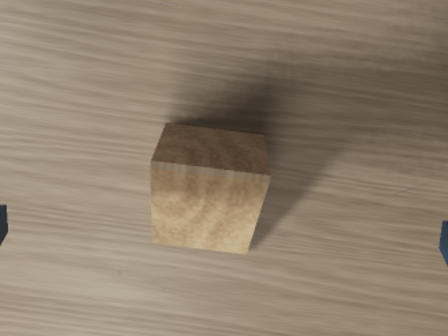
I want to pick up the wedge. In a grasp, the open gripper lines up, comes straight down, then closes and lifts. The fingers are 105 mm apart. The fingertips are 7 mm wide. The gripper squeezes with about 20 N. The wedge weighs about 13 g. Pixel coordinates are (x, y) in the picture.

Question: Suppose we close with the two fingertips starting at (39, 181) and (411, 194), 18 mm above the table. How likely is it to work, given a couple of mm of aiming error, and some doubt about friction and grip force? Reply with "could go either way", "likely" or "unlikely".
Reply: likely
